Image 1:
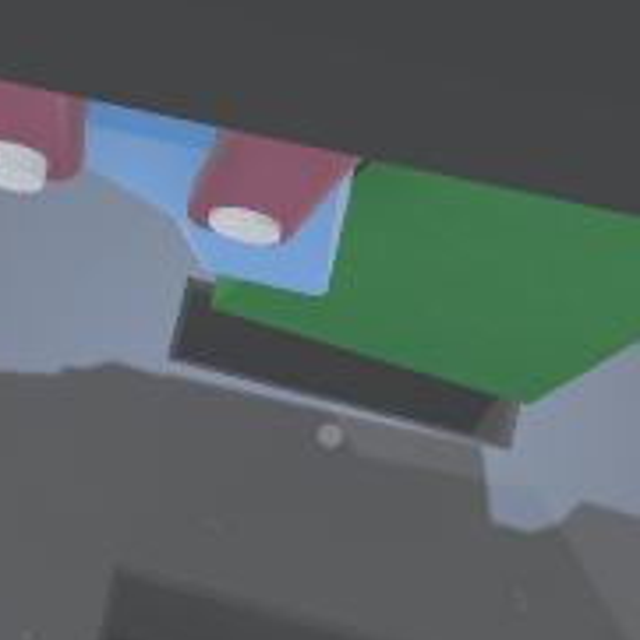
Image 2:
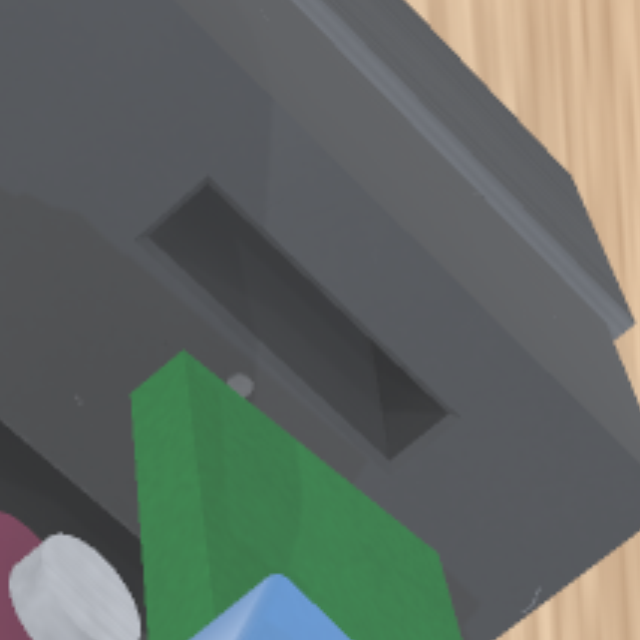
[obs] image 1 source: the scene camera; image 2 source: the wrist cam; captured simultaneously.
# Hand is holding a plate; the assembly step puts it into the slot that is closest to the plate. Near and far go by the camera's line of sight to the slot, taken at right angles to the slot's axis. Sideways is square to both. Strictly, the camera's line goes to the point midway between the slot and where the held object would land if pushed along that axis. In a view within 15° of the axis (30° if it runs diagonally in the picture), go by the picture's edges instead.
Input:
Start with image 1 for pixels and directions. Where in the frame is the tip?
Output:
(374, 328)

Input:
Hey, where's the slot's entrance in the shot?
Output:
(347, 362)

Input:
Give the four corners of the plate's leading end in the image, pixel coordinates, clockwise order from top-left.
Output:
(223, 251), (540, 349), (527, 405), (209, 307)

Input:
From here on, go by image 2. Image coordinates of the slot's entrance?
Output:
(302, 331)

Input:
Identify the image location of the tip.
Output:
(290, 475)

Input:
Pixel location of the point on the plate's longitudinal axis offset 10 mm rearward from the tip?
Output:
(309, 578)

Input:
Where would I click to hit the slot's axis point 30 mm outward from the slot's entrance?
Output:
(322, 570)

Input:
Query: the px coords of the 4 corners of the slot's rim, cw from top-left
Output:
(146, 240), (207, 187), (449, 418), (390, 465)

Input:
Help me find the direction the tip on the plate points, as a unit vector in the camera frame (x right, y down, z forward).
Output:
[-0.13, -0.50, 0.86]

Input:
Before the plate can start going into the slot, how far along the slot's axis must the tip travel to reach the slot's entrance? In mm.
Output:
17.3 mm

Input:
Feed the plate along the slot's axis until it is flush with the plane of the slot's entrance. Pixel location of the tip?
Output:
(282, 348)

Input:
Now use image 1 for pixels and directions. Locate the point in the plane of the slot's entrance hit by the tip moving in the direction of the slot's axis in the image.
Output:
(341, 385)

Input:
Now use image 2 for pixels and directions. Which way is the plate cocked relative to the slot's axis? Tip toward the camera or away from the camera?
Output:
toward

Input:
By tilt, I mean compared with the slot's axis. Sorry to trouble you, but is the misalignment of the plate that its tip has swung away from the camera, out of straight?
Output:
No

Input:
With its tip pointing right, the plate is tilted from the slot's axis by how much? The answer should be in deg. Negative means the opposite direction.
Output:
-4

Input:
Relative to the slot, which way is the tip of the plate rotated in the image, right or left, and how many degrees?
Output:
Left, 4 degrees

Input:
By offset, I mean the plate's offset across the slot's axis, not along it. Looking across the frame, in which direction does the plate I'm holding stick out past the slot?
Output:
To the left.

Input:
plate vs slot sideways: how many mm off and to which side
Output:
1.6 mm, left

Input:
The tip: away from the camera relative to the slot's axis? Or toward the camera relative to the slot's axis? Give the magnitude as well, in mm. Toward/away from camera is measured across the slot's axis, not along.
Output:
away, 1.3 mm

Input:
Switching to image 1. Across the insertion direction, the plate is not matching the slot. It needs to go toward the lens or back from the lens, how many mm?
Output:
Back from the lens, 2.0 mm.

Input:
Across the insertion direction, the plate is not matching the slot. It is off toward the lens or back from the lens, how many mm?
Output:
Toward the lens, 2.0 mm.
